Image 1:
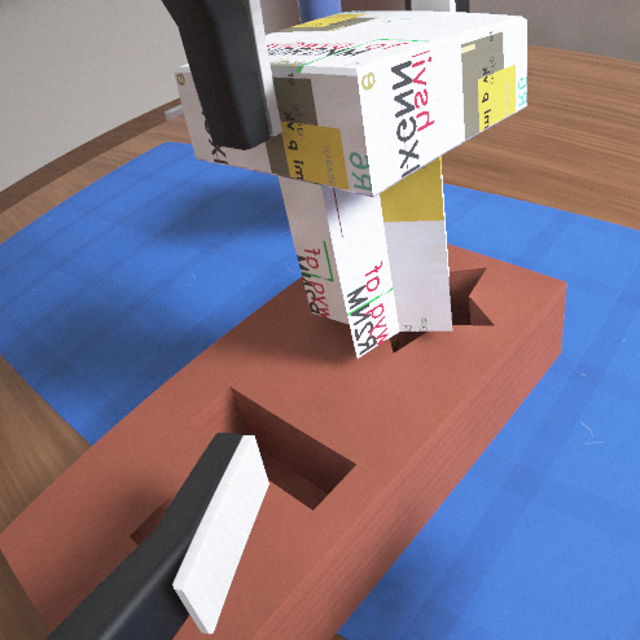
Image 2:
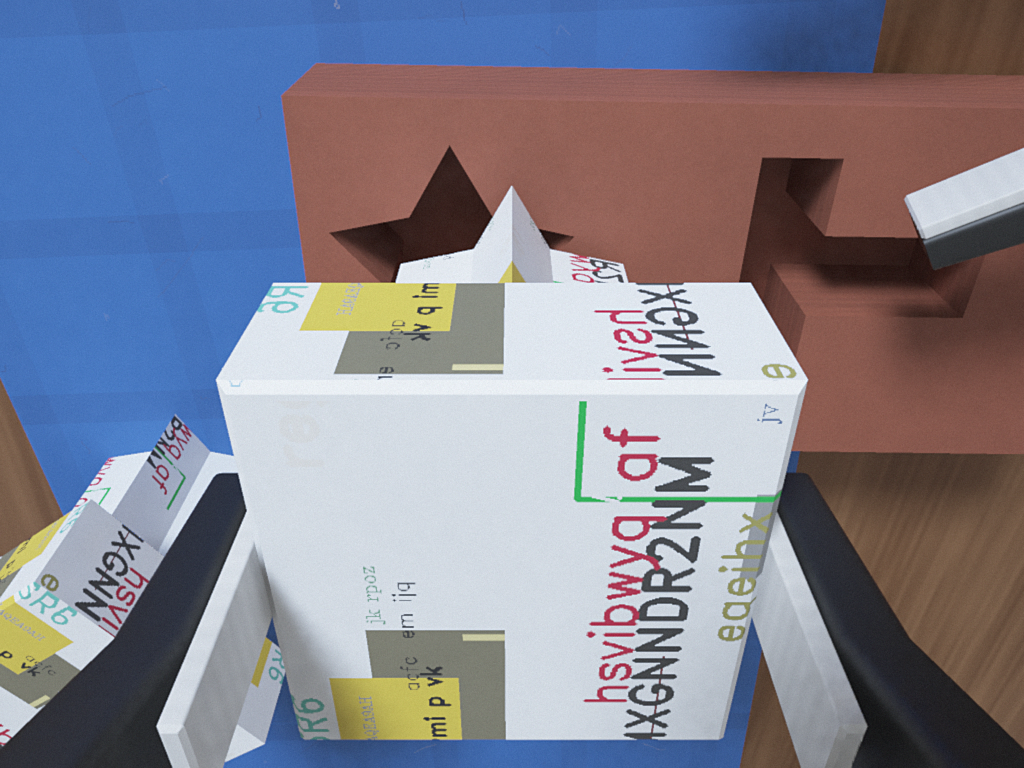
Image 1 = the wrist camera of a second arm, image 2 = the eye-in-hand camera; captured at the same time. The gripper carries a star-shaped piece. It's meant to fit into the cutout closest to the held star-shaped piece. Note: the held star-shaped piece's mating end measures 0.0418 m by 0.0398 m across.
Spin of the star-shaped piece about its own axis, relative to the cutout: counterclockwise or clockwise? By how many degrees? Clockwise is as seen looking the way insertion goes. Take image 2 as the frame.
counterclockwise, 1°

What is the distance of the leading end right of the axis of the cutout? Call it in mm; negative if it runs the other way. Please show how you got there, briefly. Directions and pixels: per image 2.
Leading end at [511, 296], cutout at [452, 271]
Gap along the axis ≈ 3.6 mm
Pushed straight in, it lands at [511, 288]
Its miss has a component of 60.3 px right
Scale that way ≈ 5.11 px/mm
Offset = 60.3 / 5.11 = 11.8 mm
=> +11.8

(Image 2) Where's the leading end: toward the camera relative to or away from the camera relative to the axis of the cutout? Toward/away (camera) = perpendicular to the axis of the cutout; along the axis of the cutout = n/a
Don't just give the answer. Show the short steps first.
Image 2: leading end at [511, 296], cutout at [452, 271]
Image 1: leading end at [387, 306], cutout at [423, 298]
Let g be the gap along the axis, d the offset away from image 2's camera, and s the offset to the right in image 2
s ≈ 11.8 mm
In image 2 it looks 2.9 mm out along the axis: 0.42 g + 0.9 d - 0.08 s = 2.9
In image 1 it looks -0.9 mm out along the axis: 0.81 g + 0.42 d - 0.42 s = -0.9
Solving: g = 3.7 mm, d = 2.6 mm
=> away

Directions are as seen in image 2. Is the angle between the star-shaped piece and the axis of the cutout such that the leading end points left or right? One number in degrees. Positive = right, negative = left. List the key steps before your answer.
Leading end at [511, 296]
50 mm back along its center line: [511, 455]
If it were straight, that would be at [511, 455]
The difference has a component of 0.0 px right
At about 7.13 px/mm, that's 0.0 / 7.13 = 0.0 mm
Its tail end leans asin(0.0 / 50) = 0° that way
=> 0
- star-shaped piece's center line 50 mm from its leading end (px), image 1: [362, 137]
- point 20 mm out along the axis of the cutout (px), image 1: [416, 240]
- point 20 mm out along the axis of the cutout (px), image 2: [445, 319]
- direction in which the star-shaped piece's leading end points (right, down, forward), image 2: [0.00, -0.54, 0.84]
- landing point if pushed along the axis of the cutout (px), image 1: [389, 316]
